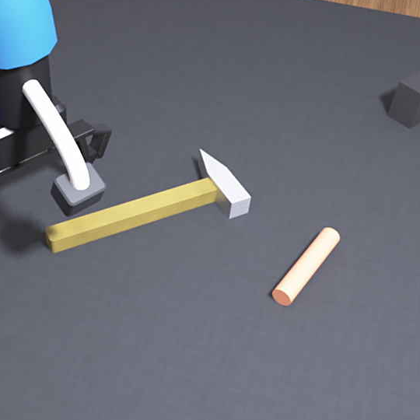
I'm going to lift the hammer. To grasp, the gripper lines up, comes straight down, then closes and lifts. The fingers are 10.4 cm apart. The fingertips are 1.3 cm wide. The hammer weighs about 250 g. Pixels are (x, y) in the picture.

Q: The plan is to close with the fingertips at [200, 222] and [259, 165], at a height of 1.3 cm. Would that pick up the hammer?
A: Yes.
